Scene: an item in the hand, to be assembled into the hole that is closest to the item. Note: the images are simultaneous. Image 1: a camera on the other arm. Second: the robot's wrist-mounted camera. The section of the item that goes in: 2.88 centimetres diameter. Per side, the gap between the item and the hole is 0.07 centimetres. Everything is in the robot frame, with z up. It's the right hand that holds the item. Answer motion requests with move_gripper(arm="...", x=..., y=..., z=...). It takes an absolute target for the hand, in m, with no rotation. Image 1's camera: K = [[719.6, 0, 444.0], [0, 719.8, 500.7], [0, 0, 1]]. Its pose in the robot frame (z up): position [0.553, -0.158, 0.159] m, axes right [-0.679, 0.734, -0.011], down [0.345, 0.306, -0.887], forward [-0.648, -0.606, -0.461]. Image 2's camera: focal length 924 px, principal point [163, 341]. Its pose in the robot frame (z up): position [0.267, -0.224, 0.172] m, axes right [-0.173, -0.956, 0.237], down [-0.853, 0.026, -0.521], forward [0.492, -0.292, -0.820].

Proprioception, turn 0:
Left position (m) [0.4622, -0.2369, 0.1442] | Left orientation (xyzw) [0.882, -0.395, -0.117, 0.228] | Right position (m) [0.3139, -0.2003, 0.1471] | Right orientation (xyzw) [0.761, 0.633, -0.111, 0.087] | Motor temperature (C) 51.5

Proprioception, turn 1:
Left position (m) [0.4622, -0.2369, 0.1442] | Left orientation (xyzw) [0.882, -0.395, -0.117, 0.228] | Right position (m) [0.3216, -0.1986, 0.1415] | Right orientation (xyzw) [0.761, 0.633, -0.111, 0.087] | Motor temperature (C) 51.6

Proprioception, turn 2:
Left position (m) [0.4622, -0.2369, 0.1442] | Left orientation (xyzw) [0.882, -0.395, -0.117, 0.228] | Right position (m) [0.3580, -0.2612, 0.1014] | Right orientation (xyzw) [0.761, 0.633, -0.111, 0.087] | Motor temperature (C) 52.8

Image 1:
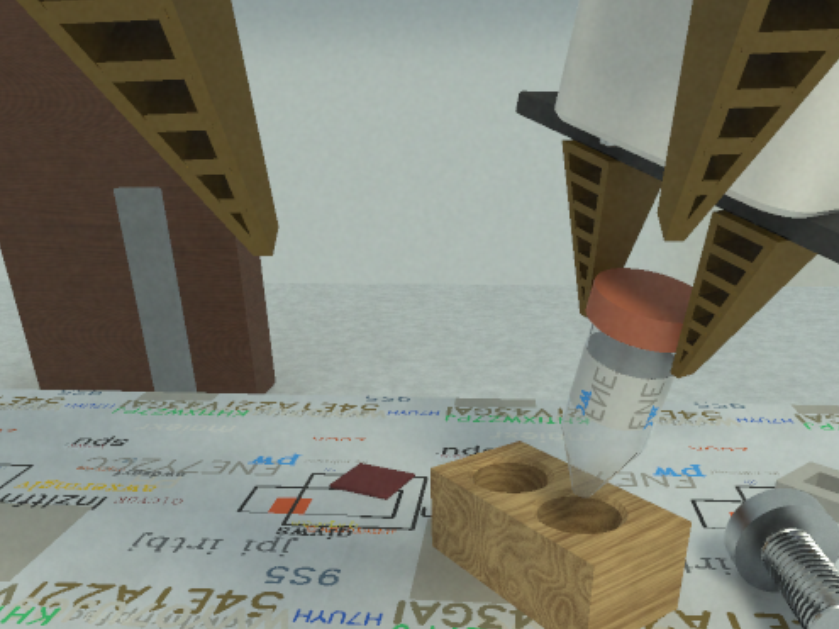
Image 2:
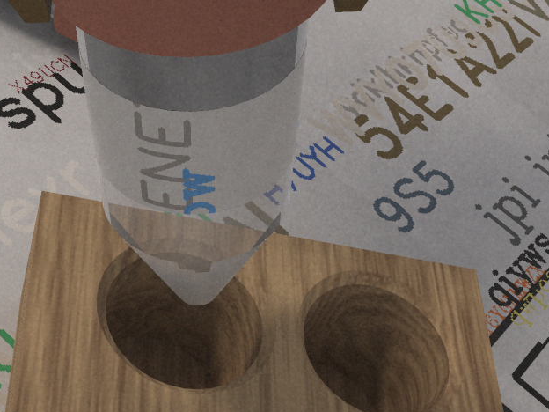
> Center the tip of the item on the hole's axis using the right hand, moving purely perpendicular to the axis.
move_gripper(arm="right", x=0.3582, y=-0.2616, z=0.1014)

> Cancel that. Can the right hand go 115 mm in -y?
move_gripper(arm="right", x=0.3580, y=-0.3762, z=0.1014)
